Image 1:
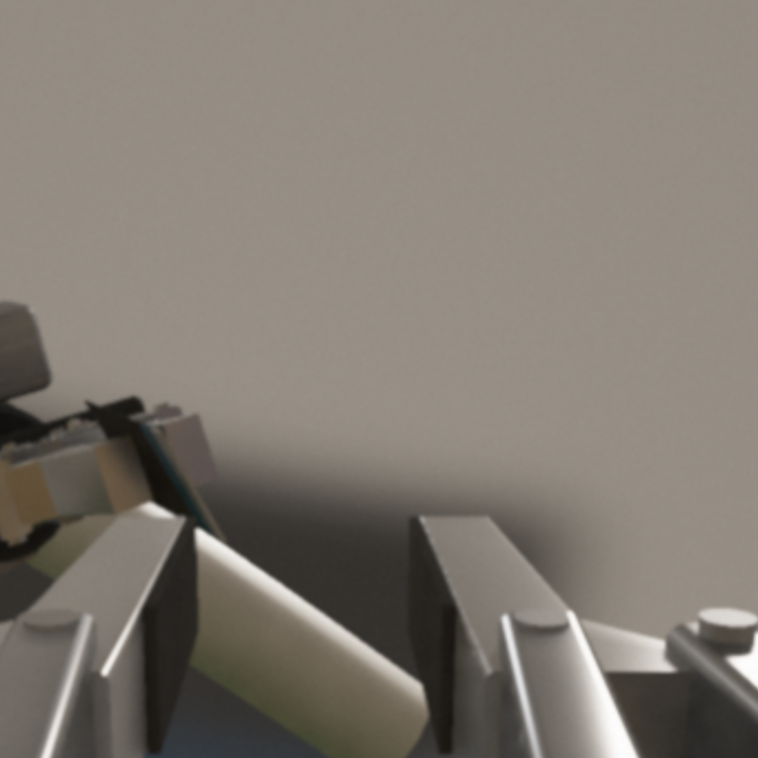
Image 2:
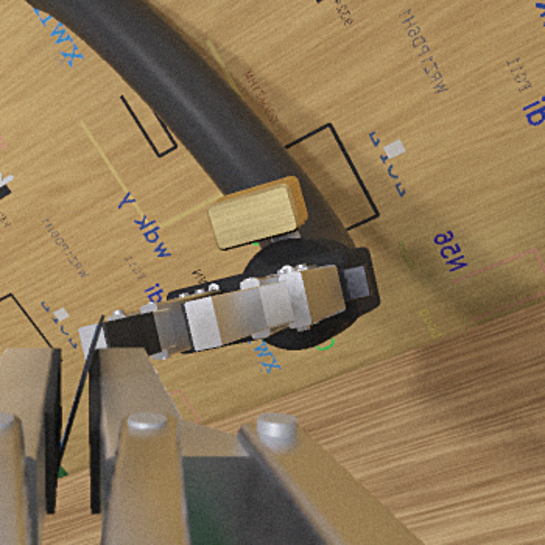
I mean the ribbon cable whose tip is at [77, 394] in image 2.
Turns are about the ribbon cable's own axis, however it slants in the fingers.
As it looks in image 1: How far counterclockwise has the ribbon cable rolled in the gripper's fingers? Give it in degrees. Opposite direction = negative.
17
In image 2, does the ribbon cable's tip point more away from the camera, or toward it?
away
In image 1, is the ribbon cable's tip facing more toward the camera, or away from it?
toward
